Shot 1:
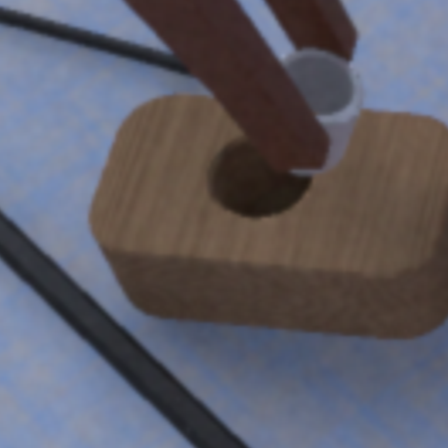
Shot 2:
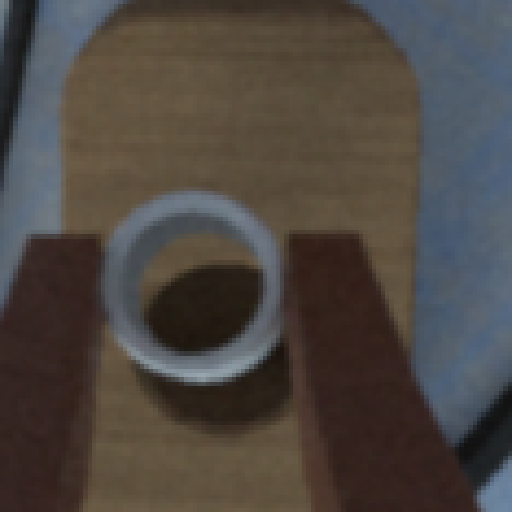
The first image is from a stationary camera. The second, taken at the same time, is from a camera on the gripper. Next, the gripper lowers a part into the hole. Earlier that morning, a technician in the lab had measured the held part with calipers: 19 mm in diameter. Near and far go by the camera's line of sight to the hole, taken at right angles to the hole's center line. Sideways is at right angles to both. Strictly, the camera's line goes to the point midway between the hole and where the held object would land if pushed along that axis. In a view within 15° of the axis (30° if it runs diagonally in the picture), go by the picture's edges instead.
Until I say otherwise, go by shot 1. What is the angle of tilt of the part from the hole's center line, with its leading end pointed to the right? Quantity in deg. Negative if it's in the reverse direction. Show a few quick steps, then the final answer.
Leading end at (300, 136)
10 mm back along its center line: (309, 108)
If it were straight, that would be at (290, 107)
The difference has a component of 17.8 px to the right
At about 5.0 px/mm, that's 17.8 / 5.0 = 3.6 mm
Its tail end leans asin(3.6 / 10) = 21° that way, so its leading end points to the left
So: -21
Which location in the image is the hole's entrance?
(262, 173)
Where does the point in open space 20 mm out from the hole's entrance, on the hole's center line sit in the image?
(240, 116)
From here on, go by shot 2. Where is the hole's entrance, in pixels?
(226, 348)
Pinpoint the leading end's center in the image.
(204, 297)
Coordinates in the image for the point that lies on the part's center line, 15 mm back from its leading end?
(193, 285)
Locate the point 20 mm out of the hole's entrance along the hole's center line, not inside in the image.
(225, 409)
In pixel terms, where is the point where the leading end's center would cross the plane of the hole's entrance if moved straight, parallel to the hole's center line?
(205, 268)
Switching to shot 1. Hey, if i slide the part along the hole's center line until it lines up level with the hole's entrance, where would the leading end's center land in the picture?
(311, 168)
